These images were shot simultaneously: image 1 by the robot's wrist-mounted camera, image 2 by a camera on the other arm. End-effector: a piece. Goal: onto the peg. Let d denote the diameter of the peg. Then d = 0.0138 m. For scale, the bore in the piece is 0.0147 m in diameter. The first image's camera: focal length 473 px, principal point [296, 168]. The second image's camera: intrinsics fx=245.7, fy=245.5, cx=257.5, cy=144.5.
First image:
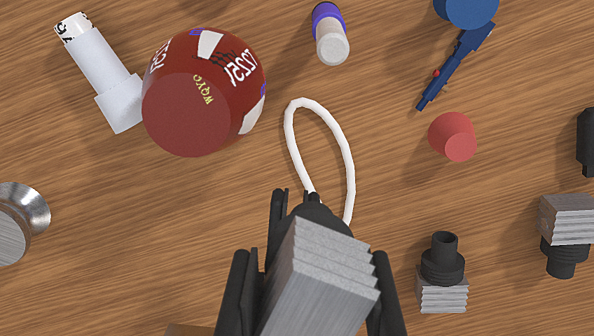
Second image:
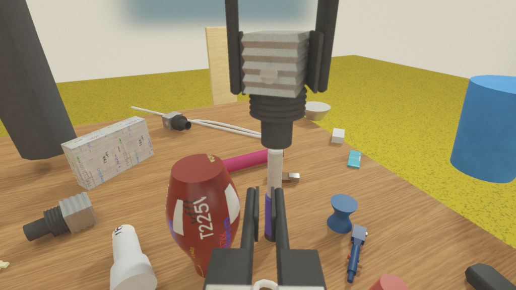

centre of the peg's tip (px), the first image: [333, 50]
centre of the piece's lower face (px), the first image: [311, 221]
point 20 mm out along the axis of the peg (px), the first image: [335, 60]
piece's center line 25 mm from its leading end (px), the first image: [311, 257]
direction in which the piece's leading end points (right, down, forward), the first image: [0.03, -0.39, 0.92]
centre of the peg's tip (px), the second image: [275, 149]
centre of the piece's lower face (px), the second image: [276, 142]
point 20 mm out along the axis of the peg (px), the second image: [276, 128]
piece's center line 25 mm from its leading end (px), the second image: [277, 102]
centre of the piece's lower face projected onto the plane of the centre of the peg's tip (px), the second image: [274, 193]
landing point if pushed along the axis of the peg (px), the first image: [311, 178]
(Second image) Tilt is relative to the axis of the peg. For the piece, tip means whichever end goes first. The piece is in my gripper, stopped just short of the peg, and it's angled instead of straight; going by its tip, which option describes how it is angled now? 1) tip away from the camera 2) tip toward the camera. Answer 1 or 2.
2
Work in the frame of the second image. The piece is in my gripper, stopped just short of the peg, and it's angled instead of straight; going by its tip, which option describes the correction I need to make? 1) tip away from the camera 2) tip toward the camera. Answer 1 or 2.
1
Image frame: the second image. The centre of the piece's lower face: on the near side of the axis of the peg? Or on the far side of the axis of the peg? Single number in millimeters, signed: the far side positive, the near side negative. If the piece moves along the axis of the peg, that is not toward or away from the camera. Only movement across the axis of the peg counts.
-59.8
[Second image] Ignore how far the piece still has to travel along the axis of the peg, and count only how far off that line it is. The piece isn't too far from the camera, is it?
No, it isn't.
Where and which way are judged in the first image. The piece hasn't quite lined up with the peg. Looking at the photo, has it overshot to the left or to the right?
It has overshot to the left.
